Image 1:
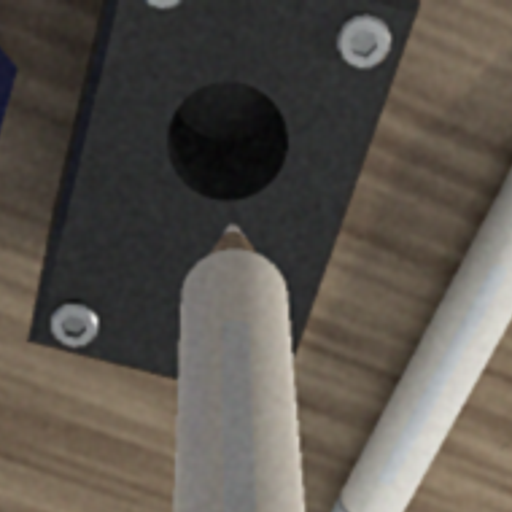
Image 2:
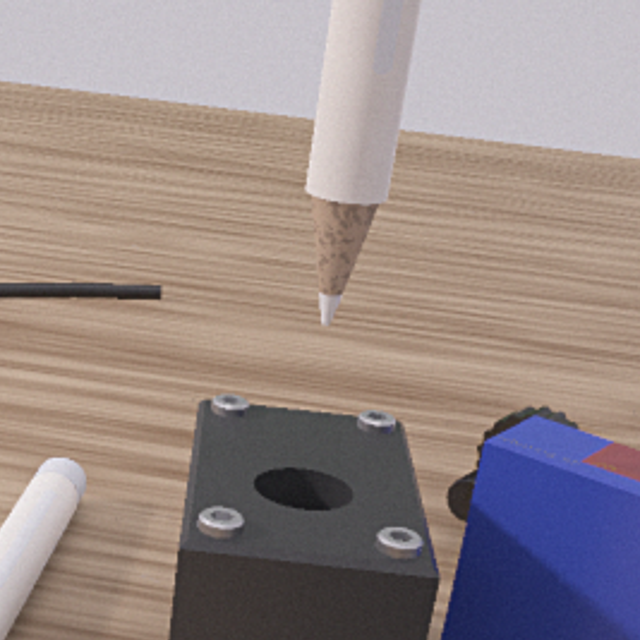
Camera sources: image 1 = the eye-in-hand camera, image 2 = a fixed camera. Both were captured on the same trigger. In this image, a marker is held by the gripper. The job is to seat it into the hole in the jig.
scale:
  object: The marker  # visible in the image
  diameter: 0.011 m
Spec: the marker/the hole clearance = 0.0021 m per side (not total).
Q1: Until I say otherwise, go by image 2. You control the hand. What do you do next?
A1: It's lined up and straight, so guide it straight in.
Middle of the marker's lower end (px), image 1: (232, 229)
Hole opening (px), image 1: (227, 142)
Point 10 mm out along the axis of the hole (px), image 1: (228, 173)
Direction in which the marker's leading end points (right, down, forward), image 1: [0.00, -0.62, 0.79]
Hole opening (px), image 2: (303, 488)
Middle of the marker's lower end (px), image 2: (325, 324)
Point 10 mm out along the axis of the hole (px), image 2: (313, 426)
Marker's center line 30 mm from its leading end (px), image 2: (360, 102)
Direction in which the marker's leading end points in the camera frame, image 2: [-0.09, 0.87, 0.49]
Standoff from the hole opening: 25.5 mm
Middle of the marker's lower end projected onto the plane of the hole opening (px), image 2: (300, 487)
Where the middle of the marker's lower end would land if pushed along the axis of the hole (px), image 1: (230, 144)
